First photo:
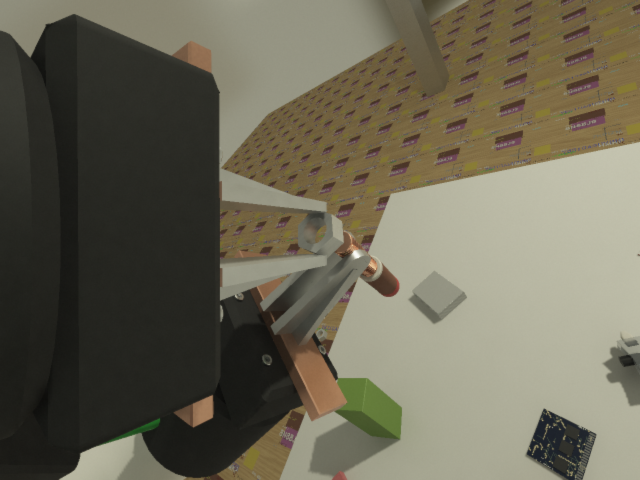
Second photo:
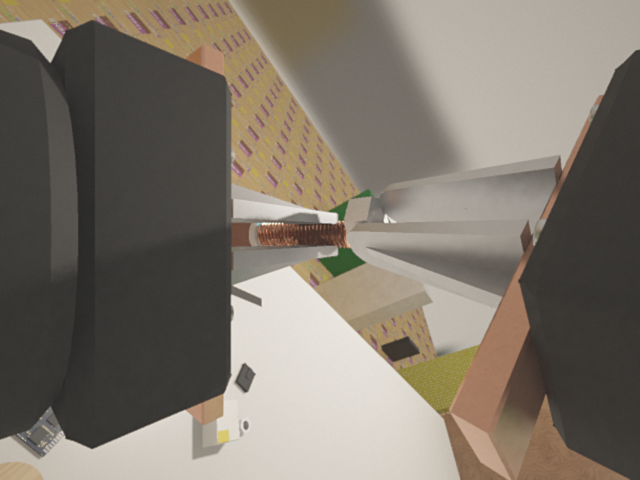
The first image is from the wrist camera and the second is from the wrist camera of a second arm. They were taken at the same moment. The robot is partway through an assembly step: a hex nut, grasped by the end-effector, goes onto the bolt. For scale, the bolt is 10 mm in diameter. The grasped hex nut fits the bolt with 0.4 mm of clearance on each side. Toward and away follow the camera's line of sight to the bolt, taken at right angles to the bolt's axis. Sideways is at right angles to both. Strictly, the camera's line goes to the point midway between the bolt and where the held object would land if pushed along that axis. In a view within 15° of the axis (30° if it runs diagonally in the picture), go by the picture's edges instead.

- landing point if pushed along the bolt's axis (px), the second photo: [347, 223]
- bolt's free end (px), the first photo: [340, 241]
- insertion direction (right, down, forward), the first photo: [0.42, 0.36, 0.84]
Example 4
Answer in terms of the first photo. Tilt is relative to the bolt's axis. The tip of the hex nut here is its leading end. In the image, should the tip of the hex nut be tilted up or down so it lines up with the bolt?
down
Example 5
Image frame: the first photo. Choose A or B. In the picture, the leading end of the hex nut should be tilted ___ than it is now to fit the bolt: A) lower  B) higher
A
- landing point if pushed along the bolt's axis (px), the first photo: [329, 239]
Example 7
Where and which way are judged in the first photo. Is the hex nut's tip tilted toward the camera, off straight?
Yes.
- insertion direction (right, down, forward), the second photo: [-0.90, 0.00, 0.43]
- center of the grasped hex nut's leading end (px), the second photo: [355, 223]
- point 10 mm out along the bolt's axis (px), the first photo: [330, 232]
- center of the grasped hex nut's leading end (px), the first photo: [326, 237]
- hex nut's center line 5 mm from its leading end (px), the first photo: [319, 233]
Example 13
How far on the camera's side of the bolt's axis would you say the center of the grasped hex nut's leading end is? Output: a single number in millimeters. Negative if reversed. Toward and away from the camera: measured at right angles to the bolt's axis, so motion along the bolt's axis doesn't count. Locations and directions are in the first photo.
-4.5
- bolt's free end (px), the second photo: [350, 234]
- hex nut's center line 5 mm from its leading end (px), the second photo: [368, 222]
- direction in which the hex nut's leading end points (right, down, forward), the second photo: [-0.84, 0.05, 0.54]
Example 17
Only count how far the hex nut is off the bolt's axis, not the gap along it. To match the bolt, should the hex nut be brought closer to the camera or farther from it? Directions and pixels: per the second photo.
Farther
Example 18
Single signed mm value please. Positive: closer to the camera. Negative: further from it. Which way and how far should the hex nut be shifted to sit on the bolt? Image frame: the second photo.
-3.2
